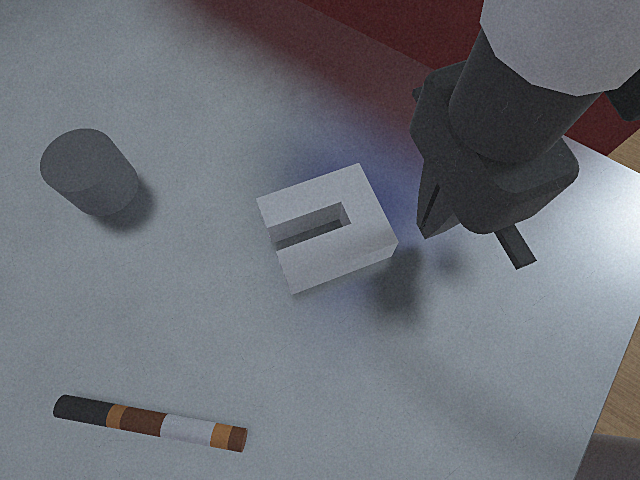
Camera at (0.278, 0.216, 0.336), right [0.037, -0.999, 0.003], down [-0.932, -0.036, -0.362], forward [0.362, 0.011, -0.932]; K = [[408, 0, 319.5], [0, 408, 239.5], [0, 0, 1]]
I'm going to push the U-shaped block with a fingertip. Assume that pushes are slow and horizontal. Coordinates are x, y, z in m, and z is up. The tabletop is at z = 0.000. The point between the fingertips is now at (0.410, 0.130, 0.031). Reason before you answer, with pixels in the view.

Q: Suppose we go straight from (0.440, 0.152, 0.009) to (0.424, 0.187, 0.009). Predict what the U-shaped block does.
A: Center of mass: (329, 227)
Path: (397, 205) to (357, 220)
The line of the push goes through the center of mass.
That leaves almost no lever to turn it.
Answer: It slides along with almost no turn.
